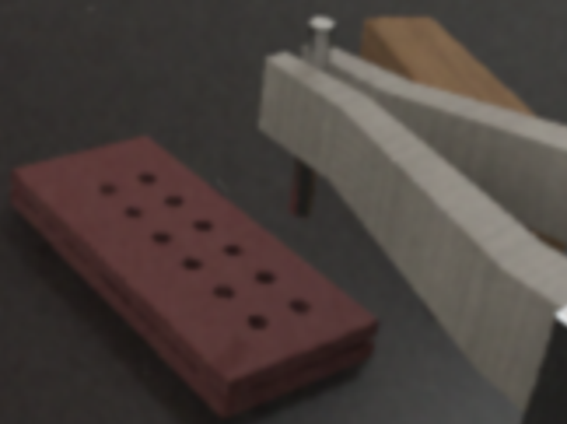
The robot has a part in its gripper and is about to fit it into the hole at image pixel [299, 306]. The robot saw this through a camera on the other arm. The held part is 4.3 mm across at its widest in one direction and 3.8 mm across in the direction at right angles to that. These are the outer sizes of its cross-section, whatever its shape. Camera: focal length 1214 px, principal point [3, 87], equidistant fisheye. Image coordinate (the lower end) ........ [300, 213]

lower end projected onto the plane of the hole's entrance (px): [287, 296]

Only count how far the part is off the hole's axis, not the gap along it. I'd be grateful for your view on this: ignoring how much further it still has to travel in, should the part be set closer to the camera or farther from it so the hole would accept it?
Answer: closer
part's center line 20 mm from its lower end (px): [311, 118]
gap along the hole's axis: 19 mm
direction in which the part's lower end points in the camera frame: [0.01, 0.90, 0.44]

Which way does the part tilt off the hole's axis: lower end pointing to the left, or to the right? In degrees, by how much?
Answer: 1° right
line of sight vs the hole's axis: 55°

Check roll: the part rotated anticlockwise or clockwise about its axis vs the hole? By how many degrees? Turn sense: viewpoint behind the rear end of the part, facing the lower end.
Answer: Can't tell exactly from this view: somewhere between 18° clockwise and 44° anticlockwise. I'd look again from closer, or from another side.
